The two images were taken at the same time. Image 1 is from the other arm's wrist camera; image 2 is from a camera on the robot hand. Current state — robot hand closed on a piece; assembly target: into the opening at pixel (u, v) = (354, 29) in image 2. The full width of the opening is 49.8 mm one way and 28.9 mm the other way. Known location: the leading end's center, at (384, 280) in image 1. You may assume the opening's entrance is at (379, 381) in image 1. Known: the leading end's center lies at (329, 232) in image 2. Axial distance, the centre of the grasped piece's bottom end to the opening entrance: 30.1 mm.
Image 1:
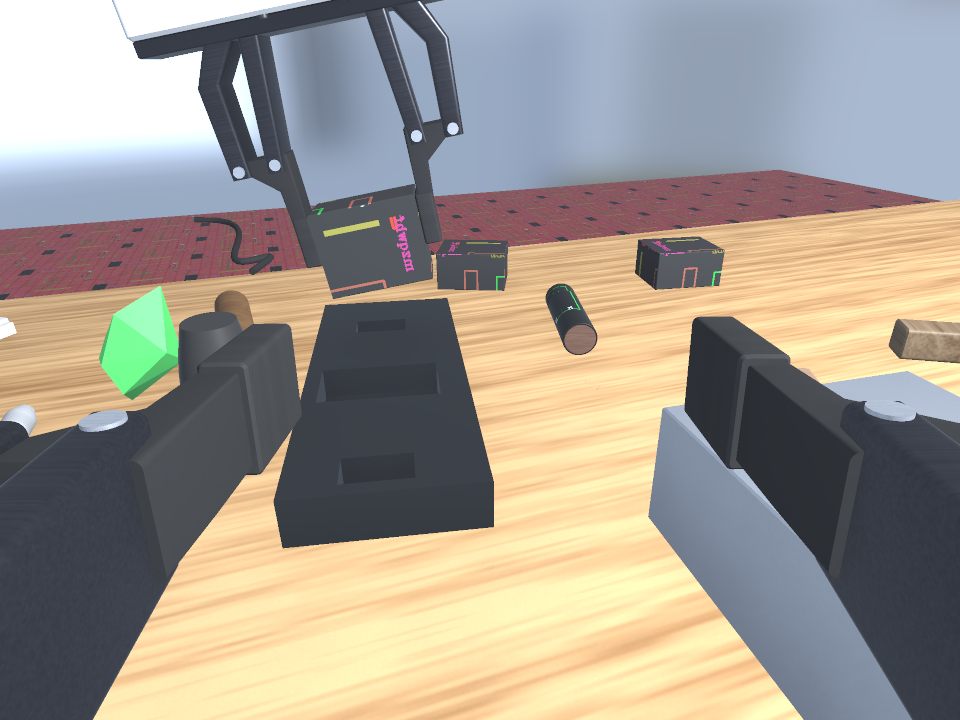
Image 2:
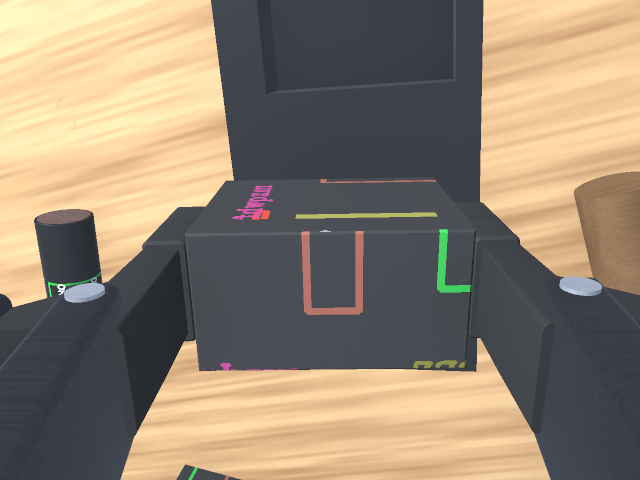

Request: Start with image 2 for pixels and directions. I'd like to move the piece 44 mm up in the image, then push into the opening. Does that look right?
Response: Not yet. Swing the piece's rear end 10° left, pivoting on its leading end. Turn it 3° counterclockwise, as seen from its rear end. Then make that move, and slide it straight in.
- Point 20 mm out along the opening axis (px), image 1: (375, 338)
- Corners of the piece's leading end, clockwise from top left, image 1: (340, 281), (432, 262), (433, 279), (333, 299)
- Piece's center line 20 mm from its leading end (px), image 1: (373, 238)
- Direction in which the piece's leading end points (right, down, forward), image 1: [0.18, 0.88, 0.44]
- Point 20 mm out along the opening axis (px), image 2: (343, 26)
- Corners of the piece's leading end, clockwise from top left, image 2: (226, 180), (432, 176), (427, 280), (234, 283)
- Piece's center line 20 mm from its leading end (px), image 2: (330, 263)
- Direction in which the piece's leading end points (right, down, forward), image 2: [0.01, -0.33, 0.95]
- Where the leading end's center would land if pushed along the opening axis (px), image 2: (347, 198)
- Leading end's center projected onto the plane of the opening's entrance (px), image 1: (389, 339)
